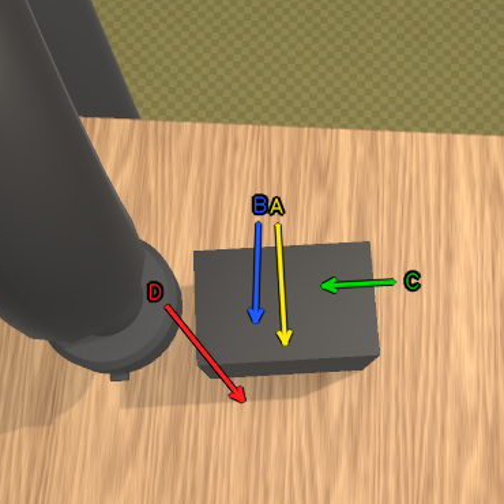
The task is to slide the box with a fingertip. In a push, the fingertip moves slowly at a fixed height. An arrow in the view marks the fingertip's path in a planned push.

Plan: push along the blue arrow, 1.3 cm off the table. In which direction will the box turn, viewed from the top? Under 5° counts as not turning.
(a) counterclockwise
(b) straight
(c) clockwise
a
